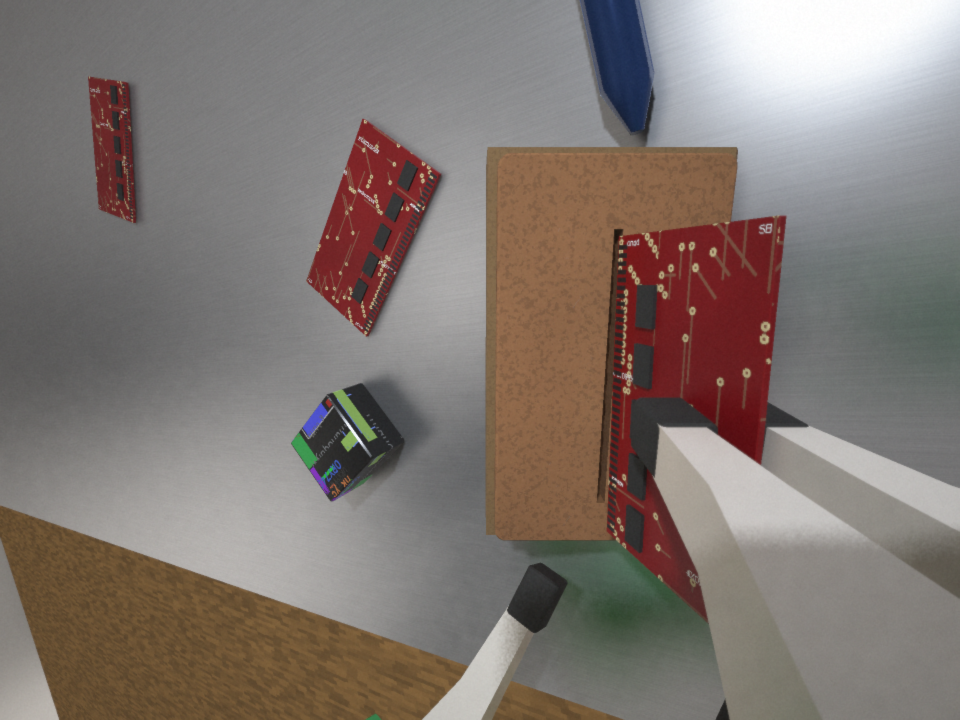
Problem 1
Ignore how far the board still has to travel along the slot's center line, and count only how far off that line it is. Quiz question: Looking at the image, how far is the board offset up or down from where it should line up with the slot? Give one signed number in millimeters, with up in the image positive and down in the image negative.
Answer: -1.5 mm

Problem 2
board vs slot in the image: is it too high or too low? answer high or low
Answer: low

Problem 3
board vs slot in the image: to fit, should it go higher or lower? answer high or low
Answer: high

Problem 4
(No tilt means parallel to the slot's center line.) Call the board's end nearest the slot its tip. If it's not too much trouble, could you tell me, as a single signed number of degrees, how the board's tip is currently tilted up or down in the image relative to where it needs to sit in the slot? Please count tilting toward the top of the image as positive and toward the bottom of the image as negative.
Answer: -3°

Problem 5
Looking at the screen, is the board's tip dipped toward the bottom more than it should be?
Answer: Yes

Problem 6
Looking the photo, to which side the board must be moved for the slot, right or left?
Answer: Right

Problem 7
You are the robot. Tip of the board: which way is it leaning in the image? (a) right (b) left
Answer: b
